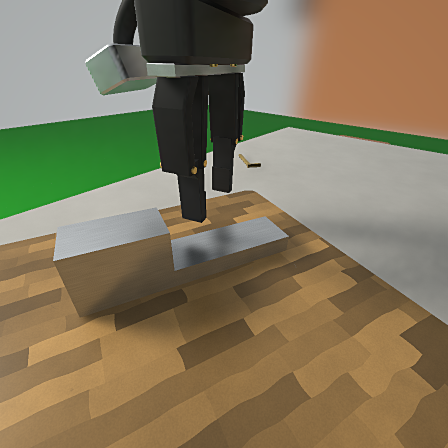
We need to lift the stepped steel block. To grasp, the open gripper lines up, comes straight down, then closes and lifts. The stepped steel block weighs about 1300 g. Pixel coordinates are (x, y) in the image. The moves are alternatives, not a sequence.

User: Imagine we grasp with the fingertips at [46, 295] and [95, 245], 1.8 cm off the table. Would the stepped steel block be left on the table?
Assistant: Yes

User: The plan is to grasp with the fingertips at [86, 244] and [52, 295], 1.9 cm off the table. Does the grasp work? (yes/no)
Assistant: no

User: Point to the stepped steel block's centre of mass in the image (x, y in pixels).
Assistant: [161, 253]

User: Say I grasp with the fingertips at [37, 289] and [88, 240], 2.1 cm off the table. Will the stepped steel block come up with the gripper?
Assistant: No.

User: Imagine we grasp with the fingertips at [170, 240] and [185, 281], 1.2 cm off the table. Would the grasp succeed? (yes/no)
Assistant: yes

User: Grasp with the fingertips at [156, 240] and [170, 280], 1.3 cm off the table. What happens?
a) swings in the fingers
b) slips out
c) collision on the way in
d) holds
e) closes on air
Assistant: d

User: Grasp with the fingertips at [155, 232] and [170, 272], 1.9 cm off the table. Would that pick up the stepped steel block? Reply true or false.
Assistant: true

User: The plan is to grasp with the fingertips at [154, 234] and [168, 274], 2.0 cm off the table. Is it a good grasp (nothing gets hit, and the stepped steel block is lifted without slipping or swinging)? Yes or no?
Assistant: Yes
